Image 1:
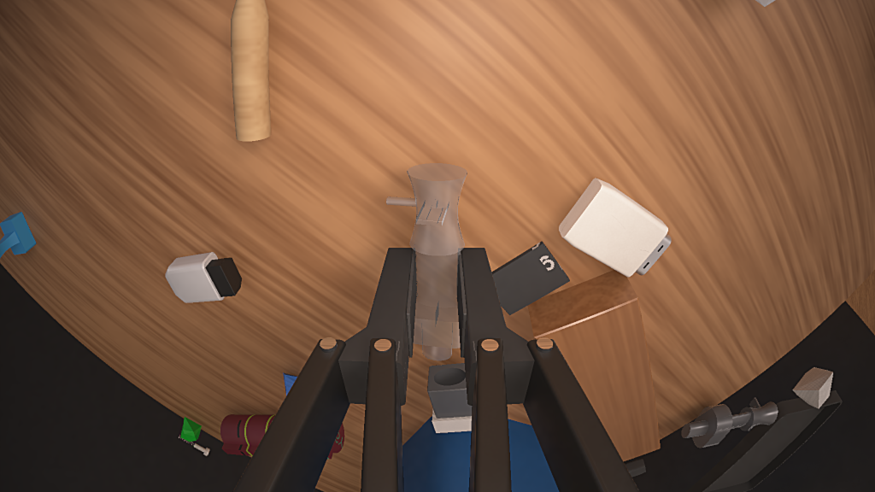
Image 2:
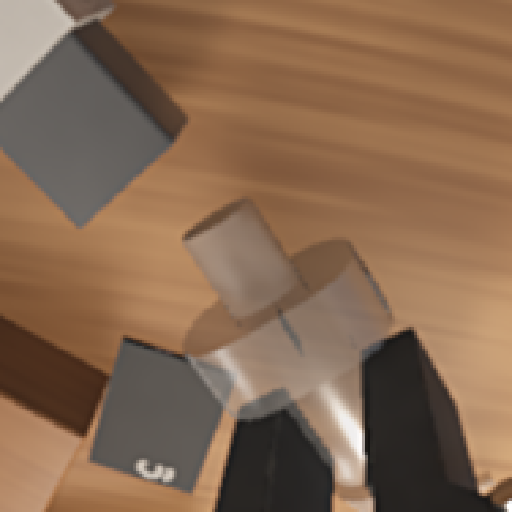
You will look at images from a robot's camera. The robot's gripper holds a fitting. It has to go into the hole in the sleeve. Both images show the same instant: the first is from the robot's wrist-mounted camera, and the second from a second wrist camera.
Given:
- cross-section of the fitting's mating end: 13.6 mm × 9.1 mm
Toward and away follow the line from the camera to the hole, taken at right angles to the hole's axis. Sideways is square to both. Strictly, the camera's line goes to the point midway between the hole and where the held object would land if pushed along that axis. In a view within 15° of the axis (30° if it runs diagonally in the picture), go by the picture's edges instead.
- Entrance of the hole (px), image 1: [449, 376]
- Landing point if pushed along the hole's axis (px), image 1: [442, 373]
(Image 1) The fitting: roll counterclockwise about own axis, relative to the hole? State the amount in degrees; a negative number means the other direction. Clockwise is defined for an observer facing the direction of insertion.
-7
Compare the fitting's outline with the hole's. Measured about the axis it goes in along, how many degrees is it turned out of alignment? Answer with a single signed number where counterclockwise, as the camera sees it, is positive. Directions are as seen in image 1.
-7 degrees
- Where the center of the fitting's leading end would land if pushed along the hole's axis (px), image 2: [154, 154]
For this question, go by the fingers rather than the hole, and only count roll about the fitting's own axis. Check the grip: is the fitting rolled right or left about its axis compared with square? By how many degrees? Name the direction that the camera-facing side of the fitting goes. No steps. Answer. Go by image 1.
10° left
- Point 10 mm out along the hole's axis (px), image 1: [446, 363]
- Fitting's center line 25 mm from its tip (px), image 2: [291, 334]
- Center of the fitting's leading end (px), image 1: [437, 353]
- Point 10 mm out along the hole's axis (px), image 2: [178, 216]
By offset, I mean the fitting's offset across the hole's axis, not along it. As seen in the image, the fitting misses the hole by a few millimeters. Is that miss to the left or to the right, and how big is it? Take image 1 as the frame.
To the left, 3.0 mm
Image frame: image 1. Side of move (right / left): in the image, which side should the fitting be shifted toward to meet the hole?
Right
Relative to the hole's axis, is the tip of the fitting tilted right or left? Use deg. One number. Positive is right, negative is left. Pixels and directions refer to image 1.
-10
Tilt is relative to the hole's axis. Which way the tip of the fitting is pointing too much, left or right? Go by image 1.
It points too much to the left.
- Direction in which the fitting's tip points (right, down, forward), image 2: [-0.48, -0.75, -0.46]
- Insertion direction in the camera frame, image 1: [0.18, 0.84, 0.51]
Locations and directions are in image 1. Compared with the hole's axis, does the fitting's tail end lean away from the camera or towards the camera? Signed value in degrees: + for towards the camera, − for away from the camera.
2
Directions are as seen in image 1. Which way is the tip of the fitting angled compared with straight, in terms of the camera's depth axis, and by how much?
Away from the camera, 2°
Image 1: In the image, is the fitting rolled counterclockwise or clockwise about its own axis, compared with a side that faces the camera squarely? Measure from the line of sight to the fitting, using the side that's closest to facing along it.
Clockwise
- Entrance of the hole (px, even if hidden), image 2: [136, 172]
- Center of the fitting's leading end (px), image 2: [215, 218]
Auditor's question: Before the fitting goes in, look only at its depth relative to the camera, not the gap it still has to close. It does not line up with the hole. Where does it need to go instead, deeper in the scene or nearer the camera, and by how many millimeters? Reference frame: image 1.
Nearer the camera, 2.9 mm
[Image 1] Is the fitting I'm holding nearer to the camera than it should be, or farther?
It's farther than it should be.
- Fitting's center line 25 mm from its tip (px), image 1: [437, 312]
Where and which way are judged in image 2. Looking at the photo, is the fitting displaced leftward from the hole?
No
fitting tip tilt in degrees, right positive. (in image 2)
10
